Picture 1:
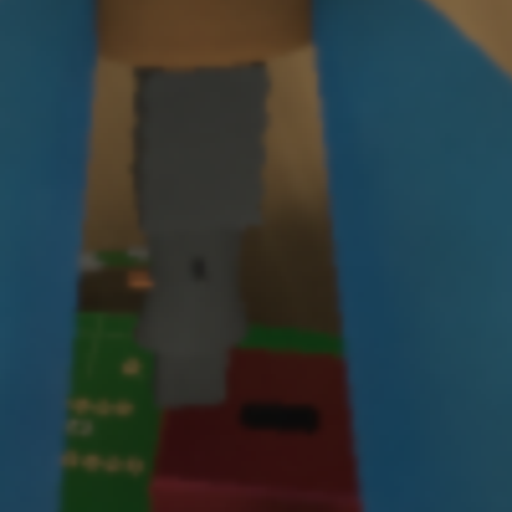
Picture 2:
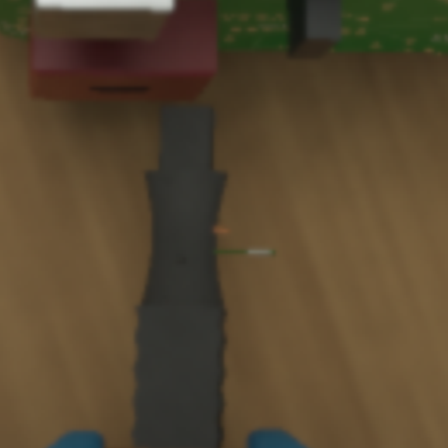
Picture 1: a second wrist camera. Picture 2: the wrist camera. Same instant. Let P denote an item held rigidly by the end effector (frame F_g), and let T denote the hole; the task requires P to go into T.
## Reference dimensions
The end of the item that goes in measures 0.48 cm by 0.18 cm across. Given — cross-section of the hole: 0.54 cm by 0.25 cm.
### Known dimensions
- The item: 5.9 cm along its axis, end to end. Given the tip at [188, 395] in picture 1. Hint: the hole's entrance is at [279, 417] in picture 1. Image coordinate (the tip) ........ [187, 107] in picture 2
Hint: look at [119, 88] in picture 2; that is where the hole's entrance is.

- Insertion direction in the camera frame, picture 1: [0.01, 0.86, 0.50]
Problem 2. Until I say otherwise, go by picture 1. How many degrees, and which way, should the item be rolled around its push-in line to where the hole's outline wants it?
14° clockwise.
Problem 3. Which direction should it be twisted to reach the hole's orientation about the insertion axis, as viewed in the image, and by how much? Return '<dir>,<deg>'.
clockwise,14
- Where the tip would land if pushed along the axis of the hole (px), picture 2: [187, 89]
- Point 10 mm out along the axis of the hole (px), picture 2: [120, 201]
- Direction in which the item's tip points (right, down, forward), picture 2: [0.03, -1.00, 0.08]
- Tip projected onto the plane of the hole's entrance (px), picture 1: [188, 412]
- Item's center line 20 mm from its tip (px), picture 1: [197, 168]
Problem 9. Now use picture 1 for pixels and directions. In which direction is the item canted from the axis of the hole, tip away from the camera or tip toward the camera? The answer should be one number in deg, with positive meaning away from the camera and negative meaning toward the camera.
1
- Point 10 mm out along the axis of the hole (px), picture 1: [281, 306]
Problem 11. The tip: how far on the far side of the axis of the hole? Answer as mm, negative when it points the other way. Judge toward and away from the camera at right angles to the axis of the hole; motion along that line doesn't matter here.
0.4
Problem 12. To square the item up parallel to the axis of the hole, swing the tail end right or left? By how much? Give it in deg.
2° left
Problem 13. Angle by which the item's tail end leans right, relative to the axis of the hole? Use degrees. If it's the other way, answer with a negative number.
2
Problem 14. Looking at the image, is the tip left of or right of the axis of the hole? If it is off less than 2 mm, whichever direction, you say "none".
Left
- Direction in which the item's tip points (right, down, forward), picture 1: [-0.03, 0.85, 0.52]
